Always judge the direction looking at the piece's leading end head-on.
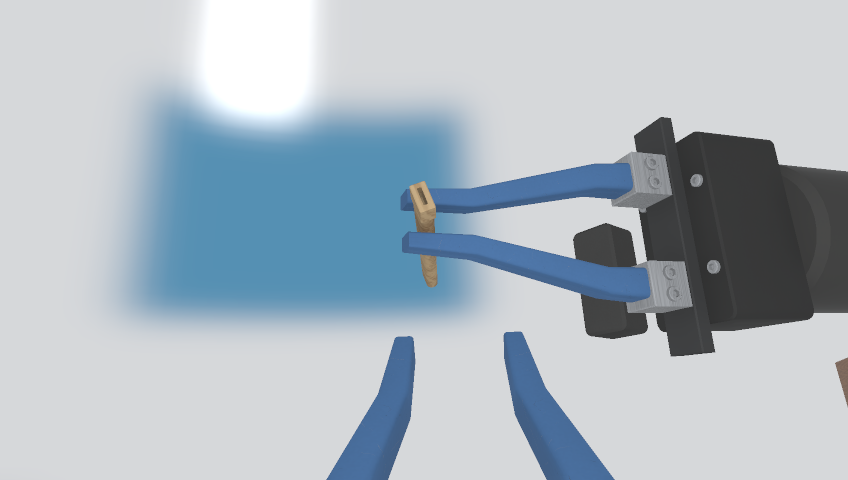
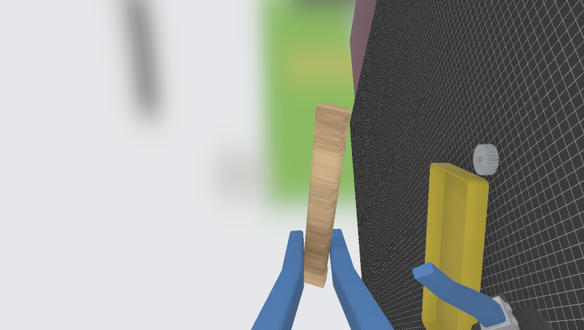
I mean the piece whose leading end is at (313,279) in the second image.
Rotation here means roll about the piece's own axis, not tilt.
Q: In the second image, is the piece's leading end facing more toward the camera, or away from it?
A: away

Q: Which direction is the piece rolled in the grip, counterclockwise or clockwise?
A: counterclockwise
